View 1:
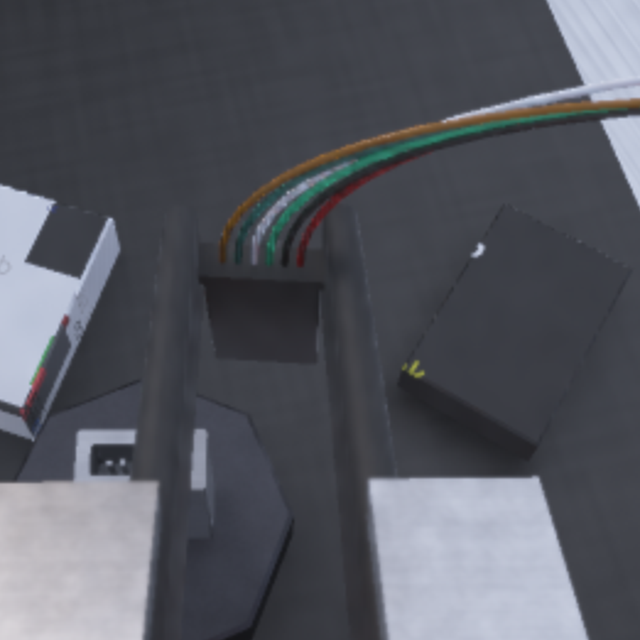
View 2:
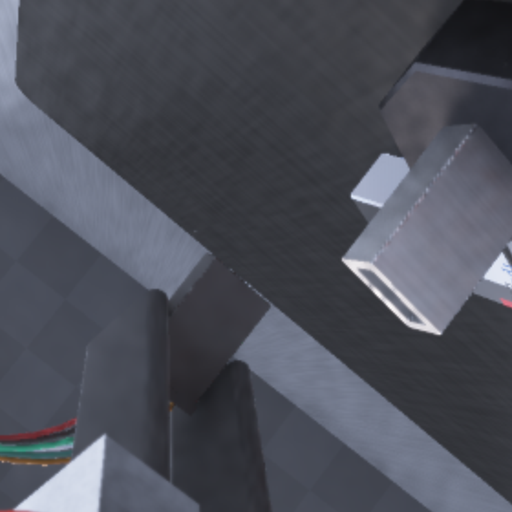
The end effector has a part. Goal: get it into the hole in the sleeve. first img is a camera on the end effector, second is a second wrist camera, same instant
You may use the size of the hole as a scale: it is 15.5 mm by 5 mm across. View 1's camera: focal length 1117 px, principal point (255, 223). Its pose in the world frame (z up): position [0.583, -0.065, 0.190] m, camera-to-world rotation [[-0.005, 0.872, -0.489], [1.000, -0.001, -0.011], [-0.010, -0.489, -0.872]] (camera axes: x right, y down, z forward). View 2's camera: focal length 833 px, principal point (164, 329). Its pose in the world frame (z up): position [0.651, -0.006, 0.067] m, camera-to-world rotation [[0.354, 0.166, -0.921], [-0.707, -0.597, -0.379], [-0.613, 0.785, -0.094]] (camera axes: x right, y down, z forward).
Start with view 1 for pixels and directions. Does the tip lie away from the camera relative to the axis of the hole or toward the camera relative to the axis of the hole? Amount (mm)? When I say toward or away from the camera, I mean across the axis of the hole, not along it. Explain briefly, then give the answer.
View 1: tip at (267, 348), hole at (140, 459)
View 2: tip at (239, 279), hole at (391, 296)
Let g be the gap along the axis, d the offset away from view 1's camera, and s the offset to the right in view 1
s ≈ 20.9 mm
In view 1 it looks 9.0 mm out along the axis: 0.32 g + 0.93 d - 0.18 s = 9.0
In view 2 it looks 12.6 mm out along the axis: 0.96 g + 0.26 d - 0.11 s = 12.6
Solving: g = 13.0 mm, d = 9.2 mm
=> Away, 9.2 mm
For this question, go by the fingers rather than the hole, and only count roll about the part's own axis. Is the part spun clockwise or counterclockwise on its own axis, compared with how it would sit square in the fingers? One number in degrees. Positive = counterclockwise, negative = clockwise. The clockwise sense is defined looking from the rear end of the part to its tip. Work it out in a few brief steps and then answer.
Across its tip, its midline runs from (216, 345) to (318, 351)
Square in the fingers, that would run from (215, 349) to (318, 347)
So it's rolled about 5° clockwise
=> -5
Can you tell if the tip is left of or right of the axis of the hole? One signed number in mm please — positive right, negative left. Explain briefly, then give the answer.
Tip at (267, 348), hole at (140, 459)
Gap along the axis ≈ 13.1 mm
Pushed straight in, it lands at (267, 381)
Its miss has a component of 136.1 px right
Scale that way ≈ 6.5 px/mm
Offset = 136.1 / 6.5 = 20.9 mm
=> +20.9
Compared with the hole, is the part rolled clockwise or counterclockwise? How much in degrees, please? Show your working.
Across its tip, its midline runs from (216, 345) to (318, 351)
Matched to the hole, that would run from (215, 349) to (318, 347)
So it's rolled about 5° clockwise
=> Clockwise, 5°
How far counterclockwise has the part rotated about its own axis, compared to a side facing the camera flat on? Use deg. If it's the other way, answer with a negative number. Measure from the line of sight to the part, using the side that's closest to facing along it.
-8
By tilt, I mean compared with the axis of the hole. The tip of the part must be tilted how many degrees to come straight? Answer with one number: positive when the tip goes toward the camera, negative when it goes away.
-4°
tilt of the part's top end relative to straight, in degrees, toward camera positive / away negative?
-4°
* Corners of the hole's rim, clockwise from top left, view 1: (90, 443), (192, 442), (191, 475), (88, 476)
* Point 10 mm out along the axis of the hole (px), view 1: (134, 438)
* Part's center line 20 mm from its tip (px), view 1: (262, 279)
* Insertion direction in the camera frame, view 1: [0.01, 0.49, 0.87]
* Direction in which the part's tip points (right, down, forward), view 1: [0.04, 0.55, 0.84]
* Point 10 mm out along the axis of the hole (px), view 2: (357, 342)
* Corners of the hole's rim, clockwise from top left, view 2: (355, 267), (371, 270), (427, 326), (409, 321)
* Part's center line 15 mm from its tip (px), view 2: (187, 346)
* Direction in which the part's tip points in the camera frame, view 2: [0.61, -0.79, 0.02]
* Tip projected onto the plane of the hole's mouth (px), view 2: (283, 221)
